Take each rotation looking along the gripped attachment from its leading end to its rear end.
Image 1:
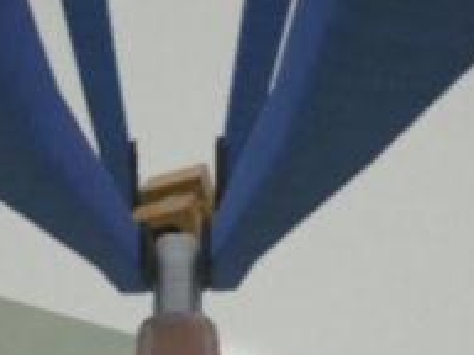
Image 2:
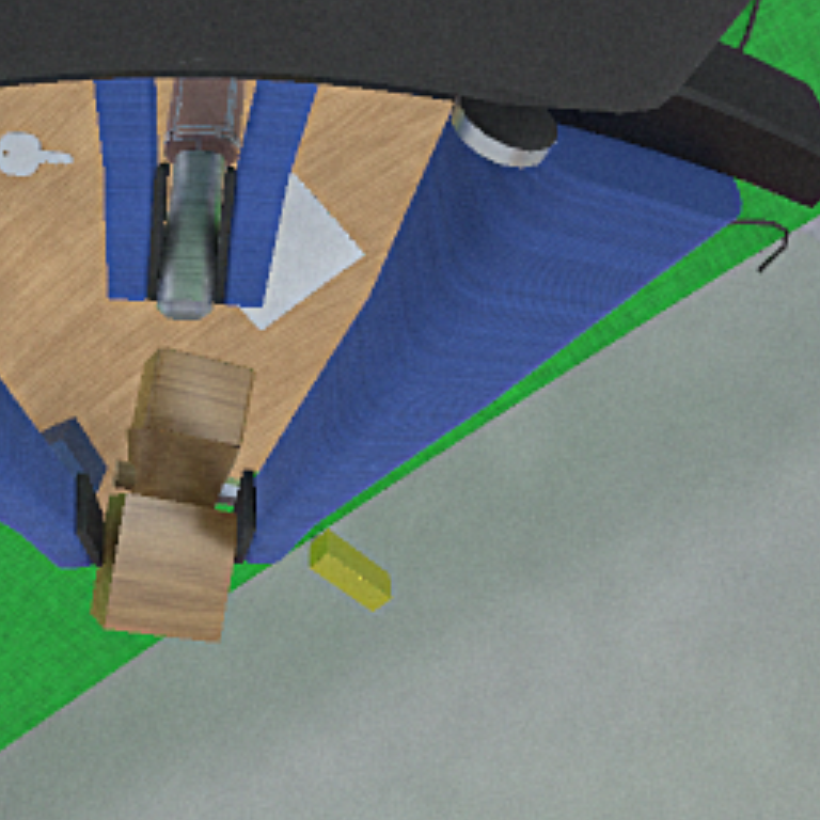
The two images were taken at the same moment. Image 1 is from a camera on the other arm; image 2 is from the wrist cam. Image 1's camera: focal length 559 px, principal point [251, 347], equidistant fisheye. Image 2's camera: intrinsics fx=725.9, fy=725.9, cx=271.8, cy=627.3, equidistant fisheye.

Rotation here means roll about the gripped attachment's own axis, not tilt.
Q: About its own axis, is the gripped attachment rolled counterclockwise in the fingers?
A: yes
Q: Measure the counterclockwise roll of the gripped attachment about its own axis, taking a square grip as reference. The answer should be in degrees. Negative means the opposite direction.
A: +14
